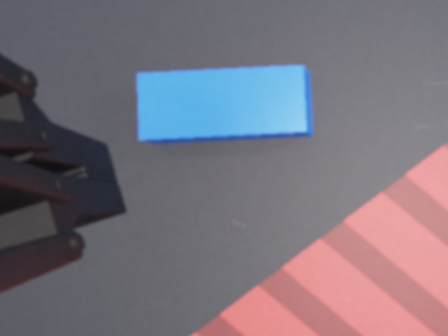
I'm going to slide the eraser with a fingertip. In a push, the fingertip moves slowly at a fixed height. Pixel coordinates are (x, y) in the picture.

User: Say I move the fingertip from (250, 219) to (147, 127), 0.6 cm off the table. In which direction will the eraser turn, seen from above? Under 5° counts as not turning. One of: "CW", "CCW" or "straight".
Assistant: CW
